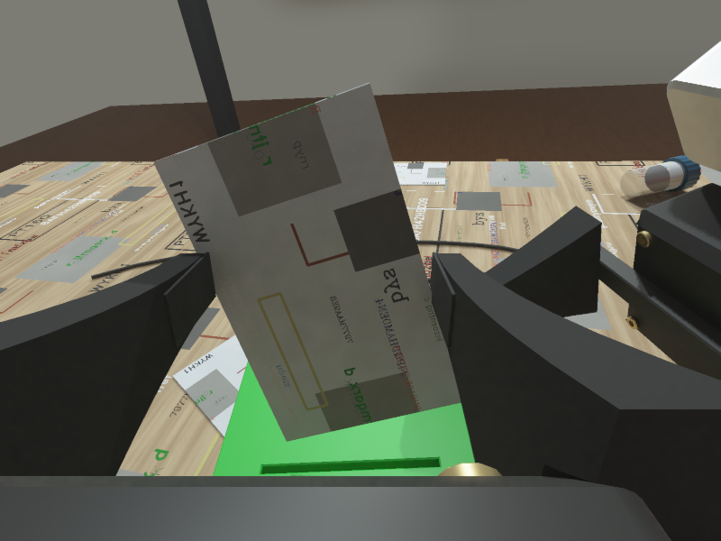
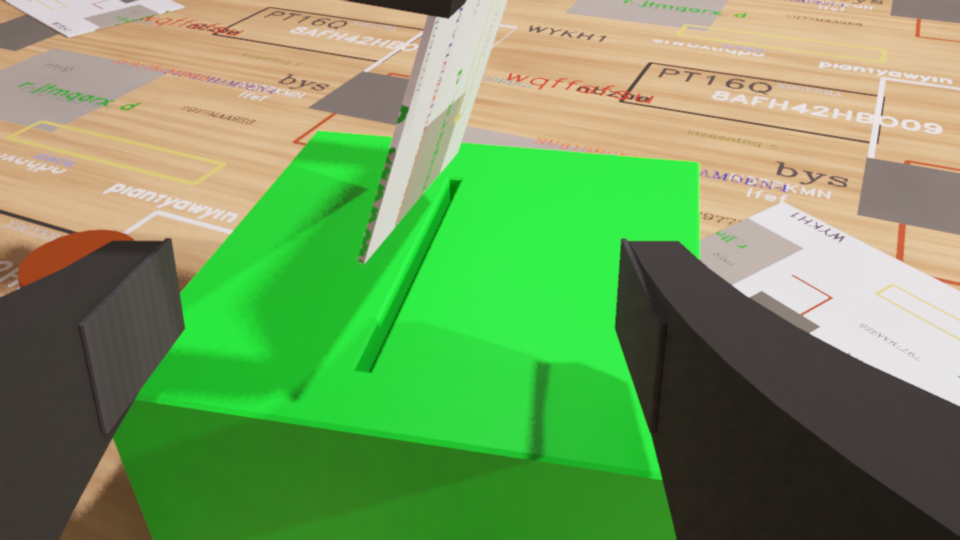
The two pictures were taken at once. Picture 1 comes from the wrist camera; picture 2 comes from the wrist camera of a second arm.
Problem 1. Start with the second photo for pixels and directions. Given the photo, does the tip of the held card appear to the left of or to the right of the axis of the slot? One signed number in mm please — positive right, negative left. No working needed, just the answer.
1
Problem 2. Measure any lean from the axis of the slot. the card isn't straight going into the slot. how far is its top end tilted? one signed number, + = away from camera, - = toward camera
+8.2°
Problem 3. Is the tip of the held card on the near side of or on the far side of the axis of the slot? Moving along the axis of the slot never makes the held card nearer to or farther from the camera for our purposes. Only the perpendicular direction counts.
near side
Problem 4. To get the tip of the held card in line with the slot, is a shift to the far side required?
yes
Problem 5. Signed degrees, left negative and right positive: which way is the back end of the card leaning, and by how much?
+19.9°
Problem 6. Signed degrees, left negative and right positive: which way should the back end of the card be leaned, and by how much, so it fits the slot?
-19.9°
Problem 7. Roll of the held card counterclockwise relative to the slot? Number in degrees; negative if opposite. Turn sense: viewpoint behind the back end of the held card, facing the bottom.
0.0
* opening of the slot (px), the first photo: [349, 465]
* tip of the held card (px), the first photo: [372, 422]
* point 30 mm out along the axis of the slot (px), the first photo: [337, 407]
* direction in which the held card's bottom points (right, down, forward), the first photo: [0.31, 0.90, 0.30]
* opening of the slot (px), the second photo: [416, 258]
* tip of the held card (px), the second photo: [417, 196]
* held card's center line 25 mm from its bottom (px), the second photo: [469, 27]
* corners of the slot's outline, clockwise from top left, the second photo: [449, 177], [461, 178], [370, 370], [353, 368]
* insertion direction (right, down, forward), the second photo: [0.02, 0.81, 0.58]
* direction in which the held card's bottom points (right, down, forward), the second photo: [-0.31, 0.86, 0.41]
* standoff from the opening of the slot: 17 mm
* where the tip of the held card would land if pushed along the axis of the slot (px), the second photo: [423, 290]
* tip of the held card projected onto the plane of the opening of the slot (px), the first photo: [376, 453]
